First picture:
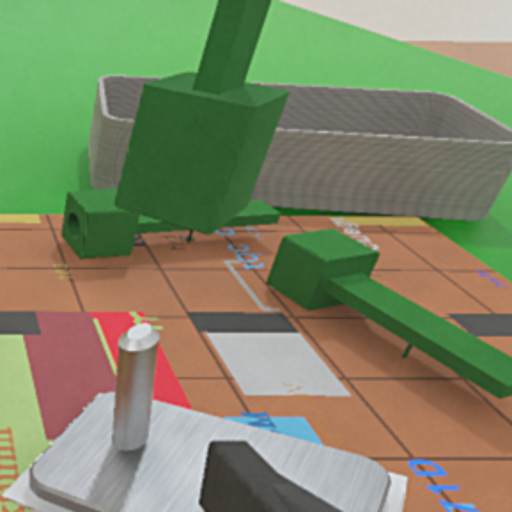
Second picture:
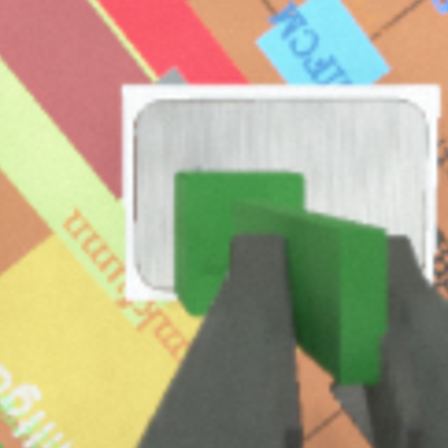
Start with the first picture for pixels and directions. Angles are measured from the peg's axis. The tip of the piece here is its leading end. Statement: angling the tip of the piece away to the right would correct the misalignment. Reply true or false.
true
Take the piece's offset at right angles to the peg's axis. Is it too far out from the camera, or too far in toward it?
Too far in toward the camera, 4 mm.
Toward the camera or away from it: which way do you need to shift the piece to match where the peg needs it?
Away
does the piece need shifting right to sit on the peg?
no
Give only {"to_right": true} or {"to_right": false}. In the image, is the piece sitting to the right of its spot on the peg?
{"to_right": true}
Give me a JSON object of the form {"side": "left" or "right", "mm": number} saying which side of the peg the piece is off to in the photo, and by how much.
{"side": "right", "mm": 6}
